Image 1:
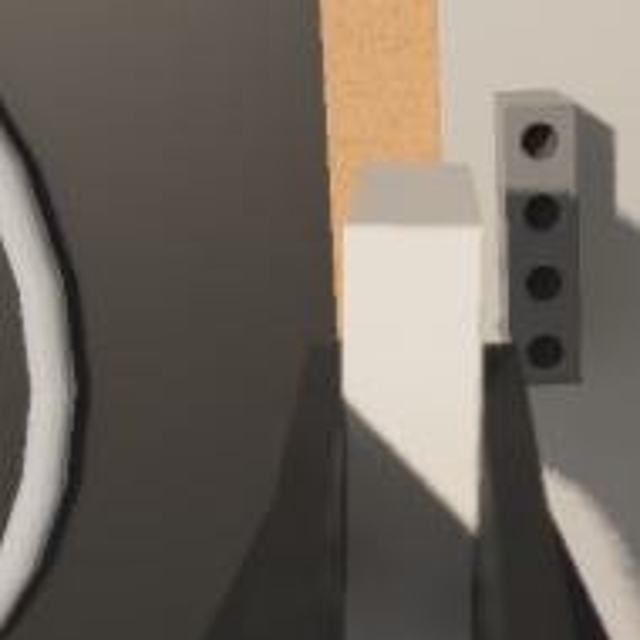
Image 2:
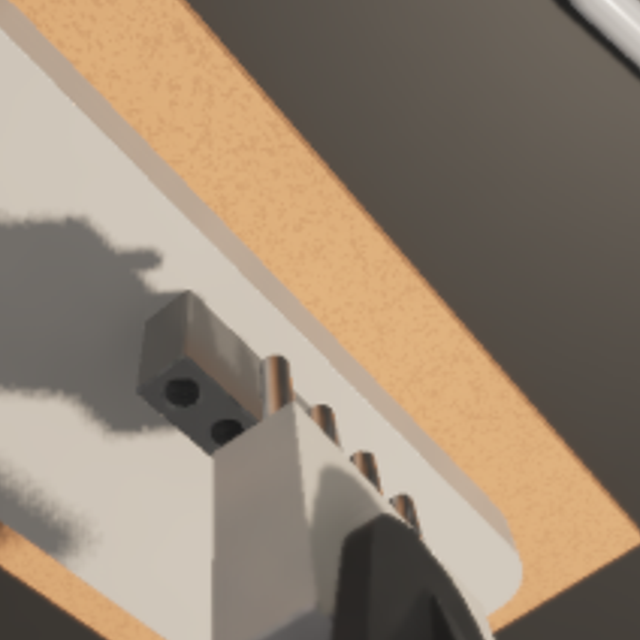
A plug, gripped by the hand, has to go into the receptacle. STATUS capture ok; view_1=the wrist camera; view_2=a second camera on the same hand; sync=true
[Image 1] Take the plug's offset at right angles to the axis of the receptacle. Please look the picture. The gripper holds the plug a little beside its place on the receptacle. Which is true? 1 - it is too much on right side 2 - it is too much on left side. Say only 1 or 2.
2
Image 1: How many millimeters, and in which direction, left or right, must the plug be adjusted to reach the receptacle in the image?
14 mm, right
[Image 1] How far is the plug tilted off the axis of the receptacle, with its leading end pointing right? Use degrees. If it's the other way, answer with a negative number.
0
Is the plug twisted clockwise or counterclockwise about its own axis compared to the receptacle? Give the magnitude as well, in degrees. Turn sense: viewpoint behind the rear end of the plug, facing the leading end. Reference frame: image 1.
Clockwise, 3 deg
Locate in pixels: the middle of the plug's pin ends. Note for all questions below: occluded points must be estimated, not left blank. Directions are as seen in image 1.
(415, 296)
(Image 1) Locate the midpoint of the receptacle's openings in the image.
(543, 249)
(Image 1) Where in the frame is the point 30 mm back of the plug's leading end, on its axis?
(412, 413)
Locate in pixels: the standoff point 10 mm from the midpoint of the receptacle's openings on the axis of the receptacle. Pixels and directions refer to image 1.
(554, 274)
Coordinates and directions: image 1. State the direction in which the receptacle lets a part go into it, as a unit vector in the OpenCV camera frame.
[0.01, -0.15, 0.99]
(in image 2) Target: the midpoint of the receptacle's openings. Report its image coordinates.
(249, 454)
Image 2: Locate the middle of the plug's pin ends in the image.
(341, 439)
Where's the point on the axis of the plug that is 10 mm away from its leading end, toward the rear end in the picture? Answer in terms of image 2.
(351, 497)
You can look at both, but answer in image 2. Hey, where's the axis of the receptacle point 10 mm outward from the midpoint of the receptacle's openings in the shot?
(251, 507)
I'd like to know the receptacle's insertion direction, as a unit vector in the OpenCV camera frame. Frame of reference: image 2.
[-0.11, -0.53, 0.84]
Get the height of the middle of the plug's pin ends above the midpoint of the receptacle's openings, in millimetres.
11 mm
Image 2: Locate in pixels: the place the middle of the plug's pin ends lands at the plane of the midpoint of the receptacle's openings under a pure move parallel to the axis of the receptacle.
(332, 383)
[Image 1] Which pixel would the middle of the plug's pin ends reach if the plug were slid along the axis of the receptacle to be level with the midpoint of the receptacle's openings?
(415, 266)
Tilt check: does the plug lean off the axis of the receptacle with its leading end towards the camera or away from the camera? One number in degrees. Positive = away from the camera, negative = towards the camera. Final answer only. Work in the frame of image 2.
0
